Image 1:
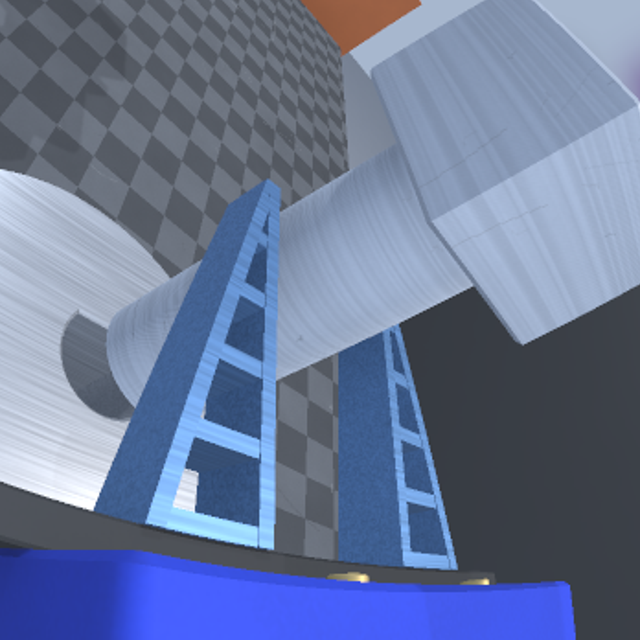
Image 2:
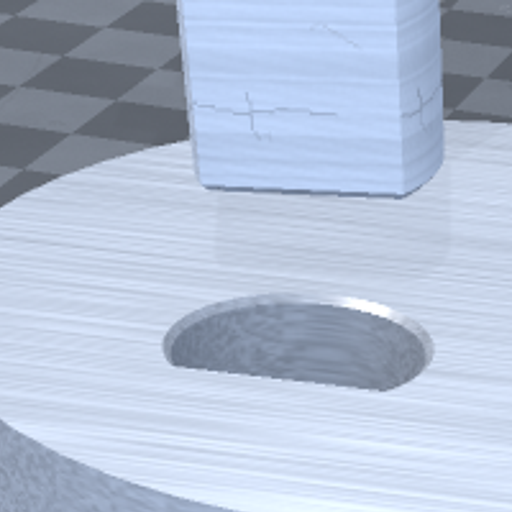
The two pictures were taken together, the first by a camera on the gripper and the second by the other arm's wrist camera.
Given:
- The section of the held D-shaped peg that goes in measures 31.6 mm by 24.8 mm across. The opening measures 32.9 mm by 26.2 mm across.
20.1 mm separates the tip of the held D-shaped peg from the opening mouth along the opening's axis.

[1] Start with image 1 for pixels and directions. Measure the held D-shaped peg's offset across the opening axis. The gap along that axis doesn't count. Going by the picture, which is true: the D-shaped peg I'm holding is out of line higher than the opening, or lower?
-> lower
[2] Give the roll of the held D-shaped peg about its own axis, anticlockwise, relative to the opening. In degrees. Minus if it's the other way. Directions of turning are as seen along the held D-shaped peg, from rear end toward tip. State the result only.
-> 0
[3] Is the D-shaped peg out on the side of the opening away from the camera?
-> No
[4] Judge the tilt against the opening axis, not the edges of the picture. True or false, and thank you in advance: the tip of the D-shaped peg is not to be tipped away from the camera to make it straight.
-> False
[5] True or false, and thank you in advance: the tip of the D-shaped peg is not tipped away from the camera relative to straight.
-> True
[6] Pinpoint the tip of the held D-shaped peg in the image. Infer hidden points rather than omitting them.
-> (152, 364)
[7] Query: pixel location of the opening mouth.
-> (112, 361)
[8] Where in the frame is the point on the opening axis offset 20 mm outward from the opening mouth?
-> (156, 337)
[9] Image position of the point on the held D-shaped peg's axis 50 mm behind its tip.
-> (317, 277)
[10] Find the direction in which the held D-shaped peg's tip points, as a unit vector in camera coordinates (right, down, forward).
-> [-0.82, 0.47, 0.34]
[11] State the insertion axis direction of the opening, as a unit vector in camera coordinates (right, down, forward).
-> [-0.79, 0.45, 0.42]
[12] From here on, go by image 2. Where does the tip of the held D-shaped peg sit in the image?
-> (319, 169)
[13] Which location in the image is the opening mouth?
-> (298, 345)
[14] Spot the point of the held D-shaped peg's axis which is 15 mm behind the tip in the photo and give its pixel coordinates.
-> (311, 49)
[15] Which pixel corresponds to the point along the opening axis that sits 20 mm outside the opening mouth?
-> (299, 191)
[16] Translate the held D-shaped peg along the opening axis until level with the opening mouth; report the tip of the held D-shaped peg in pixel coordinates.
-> (318, 321)
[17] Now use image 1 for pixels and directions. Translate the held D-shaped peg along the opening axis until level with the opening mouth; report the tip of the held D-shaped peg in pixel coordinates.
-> (107, 386)
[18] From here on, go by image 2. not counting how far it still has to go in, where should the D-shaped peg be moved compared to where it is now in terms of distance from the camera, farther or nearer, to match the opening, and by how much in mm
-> nearer, 8 mm
